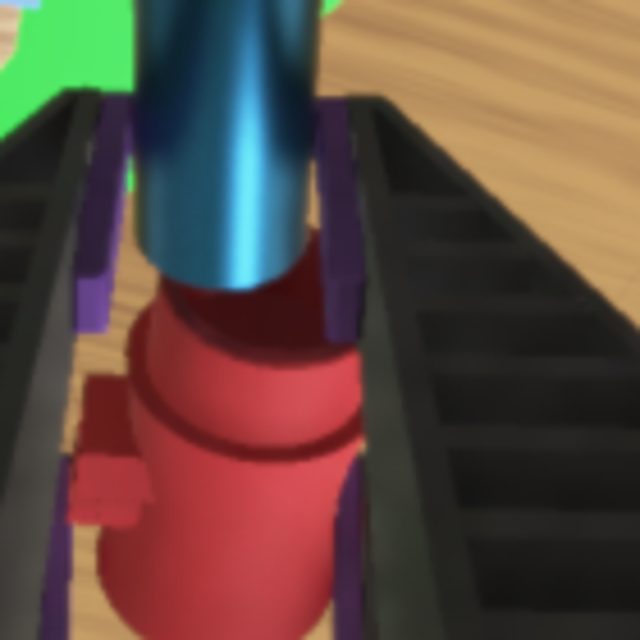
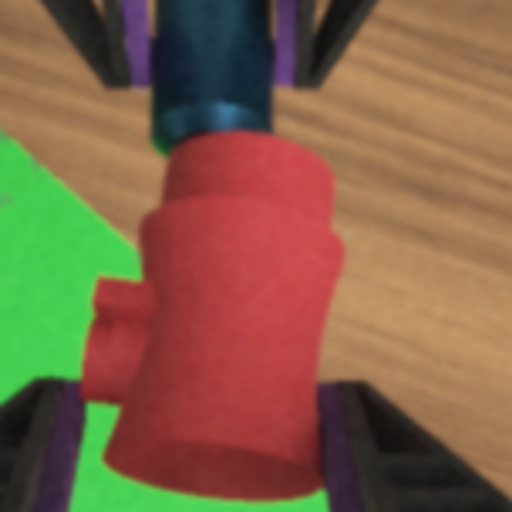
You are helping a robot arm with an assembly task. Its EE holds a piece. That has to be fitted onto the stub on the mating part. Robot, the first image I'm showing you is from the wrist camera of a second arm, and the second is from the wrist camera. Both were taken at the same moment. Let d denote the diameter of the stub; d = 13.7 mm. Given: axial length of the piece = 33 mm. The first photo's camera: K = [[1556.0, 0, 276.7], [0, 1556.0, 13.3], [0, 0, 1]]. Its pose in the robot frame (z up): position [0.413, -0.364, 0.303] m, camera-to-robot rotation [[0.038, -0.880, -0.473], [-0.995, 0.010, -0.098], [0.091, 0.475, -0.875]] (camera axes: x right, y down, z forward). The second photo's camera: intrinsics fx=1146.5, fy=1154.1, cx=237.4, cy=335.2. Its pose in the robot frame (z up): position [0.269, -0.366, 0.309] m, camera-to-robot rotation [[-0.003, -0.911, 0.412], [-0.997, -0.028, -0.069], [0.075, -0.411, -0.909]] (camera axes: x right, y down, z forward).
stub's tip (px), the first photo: (220, 249)
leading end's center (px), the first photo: (272, 284)
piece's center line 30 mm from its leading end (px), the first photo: (220, 538)
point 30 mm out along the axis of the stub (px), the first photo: (212, 511)
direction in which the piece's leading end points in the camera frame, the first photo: [0.16, -0.85, -0.51]
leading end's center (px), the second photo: (250, 175)
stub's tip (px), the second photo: (211, 154)
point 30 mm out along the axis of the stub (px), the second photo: (208, 419)
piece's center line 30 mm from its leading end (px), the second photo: (216, 445)
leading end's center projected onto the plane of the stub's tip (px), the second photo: (250, 151)
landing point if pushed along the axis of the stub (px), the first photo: (274, 255)

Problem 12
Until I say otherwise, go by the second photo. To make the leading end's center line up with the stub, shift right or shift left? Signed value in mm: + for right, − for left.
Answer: -4.2

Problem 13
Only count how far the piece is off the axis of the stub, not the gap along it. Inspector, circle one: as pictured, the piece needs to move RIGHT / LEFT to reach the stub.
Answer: Left

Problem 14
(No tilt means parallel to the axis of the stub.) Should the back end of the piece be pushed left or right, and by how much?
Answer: Right, 7°

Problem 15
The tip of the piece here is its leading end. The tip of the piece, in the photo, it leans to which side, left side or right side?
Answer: right

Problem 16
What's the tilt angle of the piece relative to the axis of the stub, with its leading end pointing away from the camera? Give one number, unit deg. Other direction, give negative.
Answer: 0
